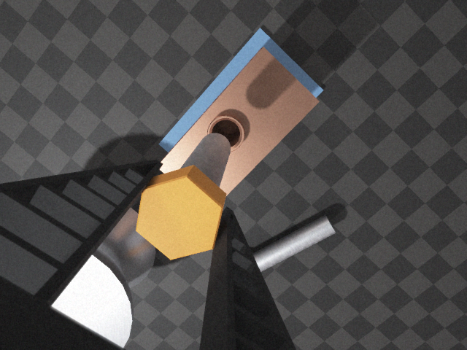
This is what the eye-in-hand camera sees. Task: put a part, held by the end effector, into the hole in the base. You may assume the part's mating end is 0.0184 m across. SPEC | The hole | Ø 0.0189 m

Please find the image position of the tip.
[214, 148]

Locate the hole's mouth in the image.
[225, 134]

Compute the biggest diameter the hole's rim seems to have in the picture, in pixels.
29

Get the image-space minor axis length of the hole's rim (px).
28

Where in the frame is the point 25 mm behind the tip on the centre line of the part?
[209, 159]

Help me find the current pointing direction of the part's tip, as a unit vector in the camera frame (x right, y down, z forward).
[0.08, -0.27, 0.96]

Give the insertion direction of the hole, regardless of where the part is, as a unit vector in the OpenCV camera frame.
[0.06, -0.30, 0.95]

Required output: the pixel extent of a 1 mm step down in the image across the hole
1.5

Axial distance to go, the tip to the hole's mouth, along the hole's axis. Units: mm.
Unclear from nearly end-on: about 17 to 43 mm. A side view would settle it.

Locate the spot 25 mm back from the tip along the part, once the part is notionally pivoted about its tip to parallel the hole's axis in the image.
[210, 160]

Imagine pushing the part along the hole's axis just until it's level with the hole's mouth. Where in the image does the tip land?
[219, 136]

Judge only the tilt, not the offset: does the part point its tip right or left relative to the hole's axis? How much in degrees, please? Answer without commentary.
1.2 degrees right

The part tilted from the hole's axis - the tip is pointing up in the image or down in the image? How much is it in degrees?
1.5 degrees down

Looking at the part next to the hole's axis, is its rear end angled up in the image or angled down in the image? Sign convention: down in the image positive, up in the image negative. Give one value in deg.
-1.5

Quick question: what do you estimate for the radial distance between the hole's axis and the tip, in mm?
4
